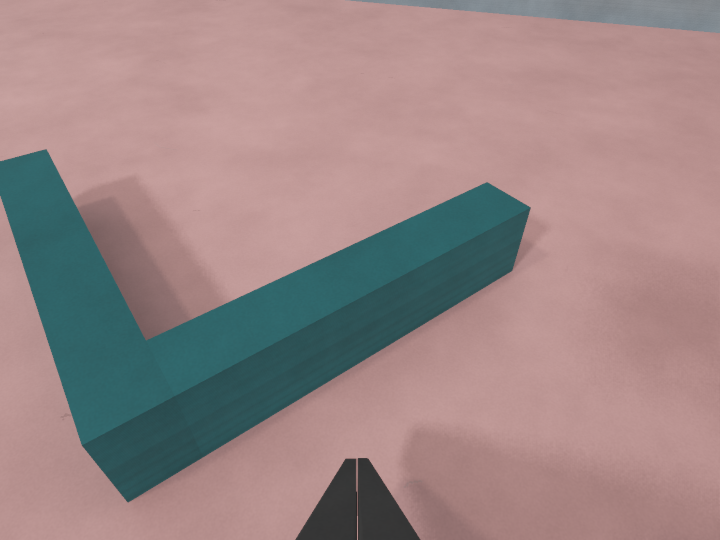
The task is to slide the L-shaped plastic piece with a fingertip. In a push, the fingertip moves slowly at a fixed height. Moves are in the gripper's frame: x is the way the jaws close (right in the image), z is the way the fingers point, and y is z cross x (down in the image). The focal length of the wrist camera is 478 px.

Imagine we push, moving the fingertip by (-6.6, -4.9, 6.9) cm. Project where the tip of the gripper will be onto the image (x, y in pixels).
(181, 254)

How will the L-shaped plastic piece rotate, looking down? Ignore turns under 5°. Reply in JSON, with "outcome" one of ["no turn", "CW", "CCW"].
{"outcome": "no turn"}
